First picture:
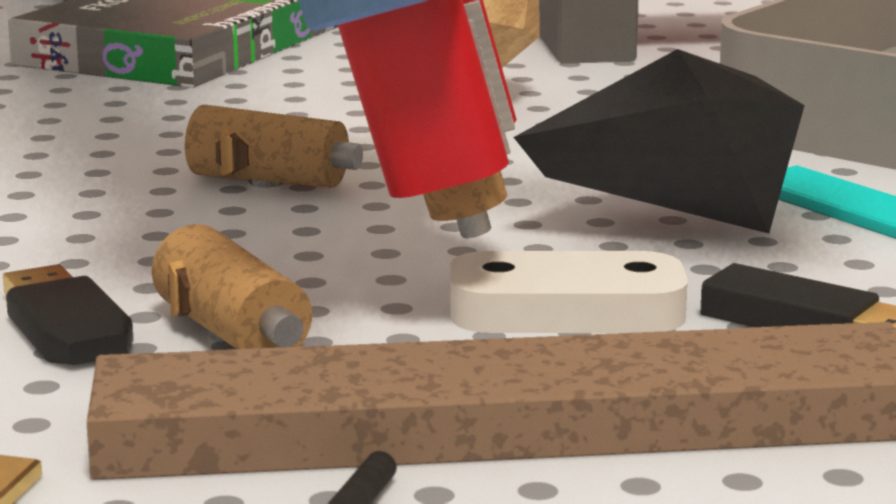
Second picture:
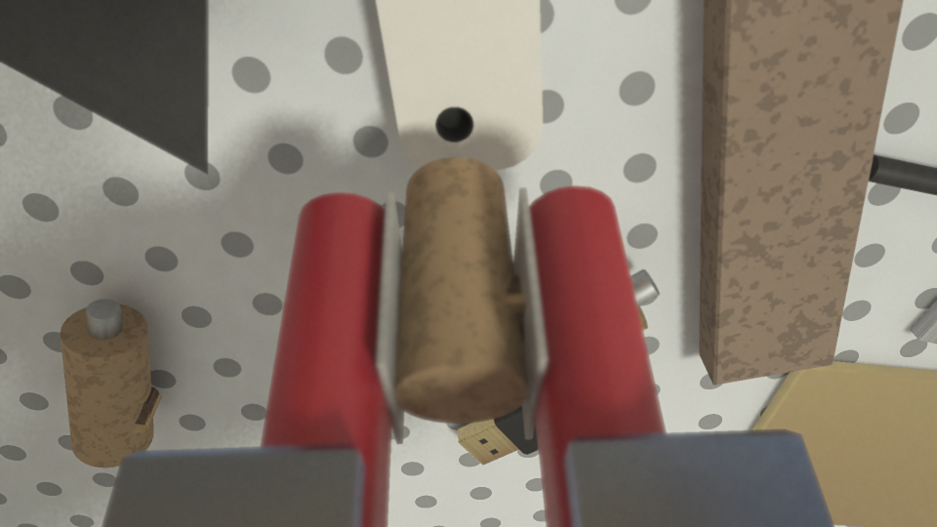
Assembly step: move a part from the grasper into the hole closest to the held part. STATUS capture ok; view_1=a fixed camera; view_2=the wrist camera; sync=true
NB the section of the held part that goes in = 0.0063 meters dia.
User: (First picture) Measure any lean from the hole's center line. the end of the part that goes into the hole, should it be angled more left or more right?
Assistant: left

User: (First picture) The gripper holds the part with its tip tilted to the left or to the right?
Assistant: The tip is tilted to the right.

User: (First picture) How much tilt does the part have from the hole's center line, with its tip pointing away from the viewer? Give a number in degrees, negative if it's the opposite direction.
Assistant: -2

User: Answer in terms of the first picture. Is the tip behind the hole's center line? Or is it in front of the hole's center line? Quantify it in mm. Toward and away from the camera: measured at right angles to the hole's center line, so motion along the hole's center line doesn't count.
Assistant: behind, 0.6 mm

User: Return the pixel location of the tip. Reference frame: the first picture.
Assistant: (476, 232)

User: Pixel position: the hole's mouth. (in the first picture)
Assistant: (498, 266)

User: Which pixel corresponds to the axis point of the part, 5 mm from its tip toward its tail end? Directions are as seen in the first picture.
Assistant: (469, 208)

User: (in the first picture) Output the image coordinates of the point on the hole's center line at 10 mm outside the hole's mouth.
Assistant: (499, 218)

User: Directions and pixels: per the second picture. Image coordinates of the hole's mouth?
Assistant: (454, 124)

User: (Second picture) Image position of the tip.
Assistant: (454, 167)

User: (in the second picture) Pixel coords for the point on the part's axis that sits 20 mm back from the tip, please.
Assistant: (457, 264)

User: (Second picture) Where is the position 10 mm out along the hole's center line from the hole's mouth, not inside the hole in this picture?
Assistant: (456, 152)

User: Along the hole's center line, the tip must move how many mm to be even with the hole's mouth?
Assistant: 7.0 mm

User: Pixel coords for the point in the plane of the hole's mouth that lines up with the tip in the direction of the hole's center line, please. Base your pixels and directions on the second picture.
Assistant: (453, 148)

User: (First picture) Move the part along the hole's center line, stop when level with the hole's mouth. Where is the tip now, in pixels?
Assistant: (476, 265)

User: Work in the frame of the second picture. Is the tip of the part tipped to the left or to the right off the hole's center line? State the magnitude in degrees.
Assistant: right, 1 degree
